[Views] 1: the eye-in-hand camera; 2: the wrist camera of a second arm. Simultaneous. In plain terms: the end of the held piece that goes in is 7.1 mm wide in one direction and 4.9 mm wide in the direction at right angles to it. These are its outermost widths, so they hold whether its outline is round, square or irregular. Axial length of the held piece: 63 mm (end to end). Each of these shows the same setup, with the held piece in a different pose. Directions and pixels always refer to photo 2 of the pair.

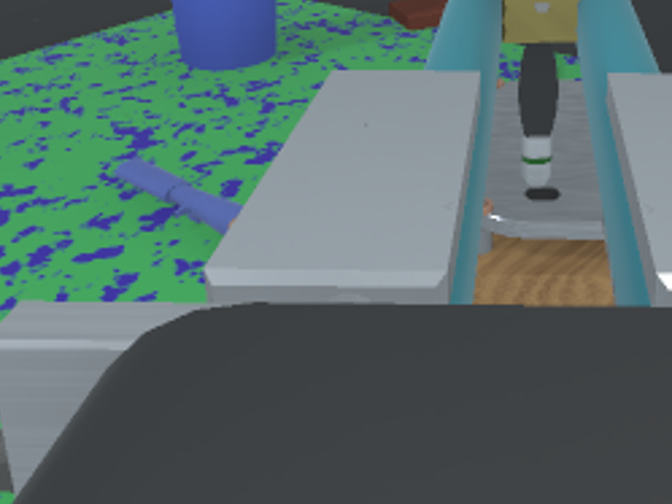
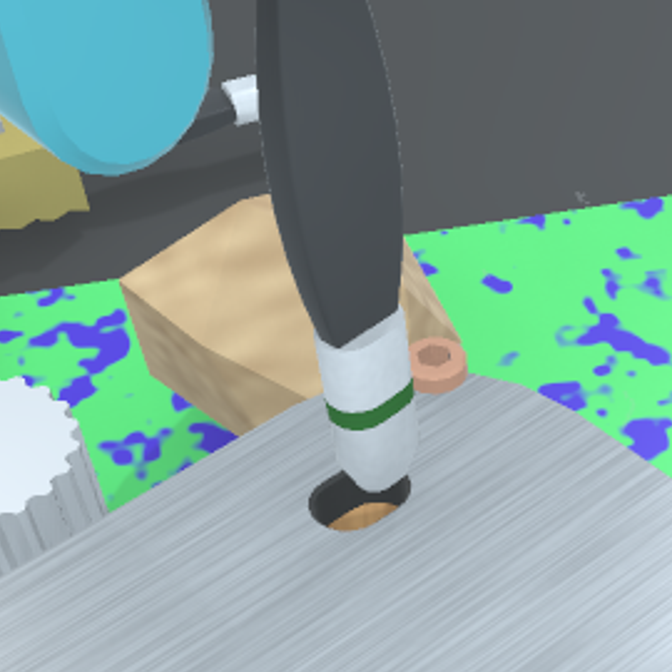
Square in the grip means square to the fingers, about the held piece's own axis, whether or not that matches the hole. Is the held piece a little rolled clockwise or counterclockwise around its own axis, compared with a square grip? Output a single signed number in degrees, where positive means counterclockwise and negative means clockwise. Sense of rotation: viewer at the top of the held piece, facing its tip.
4
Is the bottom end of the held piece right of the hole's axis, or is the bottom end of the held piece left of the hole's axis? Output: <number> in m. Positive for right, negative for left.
0.0020
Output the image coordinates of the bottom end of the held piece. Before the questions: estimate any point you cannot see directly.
(382, 474)
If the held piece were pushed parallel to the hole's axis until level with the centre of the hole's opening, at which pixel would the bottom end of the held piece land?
(384, 494)

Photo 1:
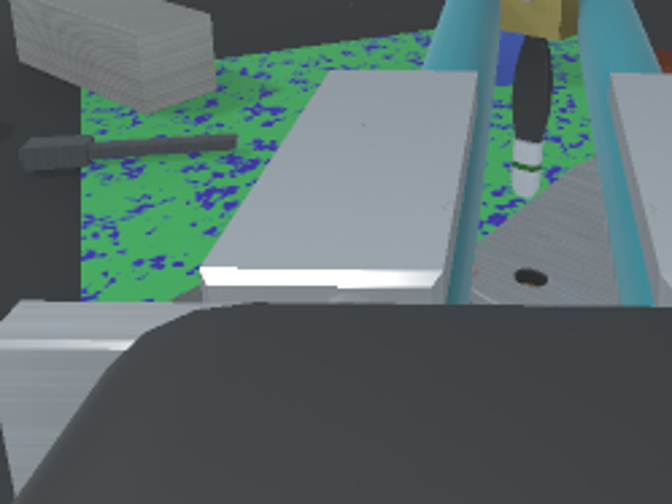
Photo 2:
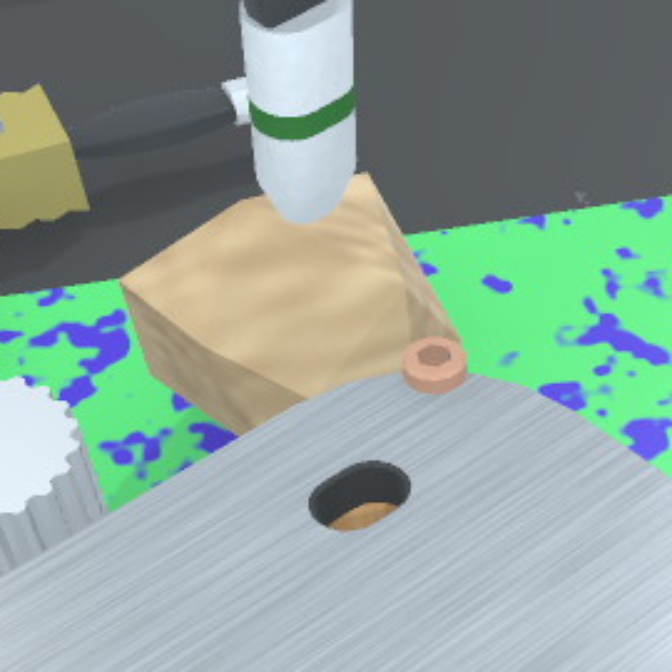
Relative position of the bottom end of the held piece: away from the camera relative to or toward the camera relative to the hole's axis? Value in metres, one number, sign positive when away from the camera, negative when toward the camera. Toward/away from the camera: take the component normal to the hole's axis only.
0.0023
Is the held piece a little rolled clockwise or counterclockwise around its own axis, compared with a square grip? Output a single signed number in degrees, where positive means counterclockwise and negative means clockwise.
-29
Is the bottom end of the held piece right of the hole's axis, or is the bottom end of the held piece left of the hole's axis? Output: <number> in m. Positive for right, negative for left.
-0.0006
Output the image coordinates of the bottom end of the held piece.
(309, 204)
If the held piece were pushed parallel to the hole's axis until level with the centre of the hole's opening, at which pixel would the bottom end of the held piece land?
(349, 476)
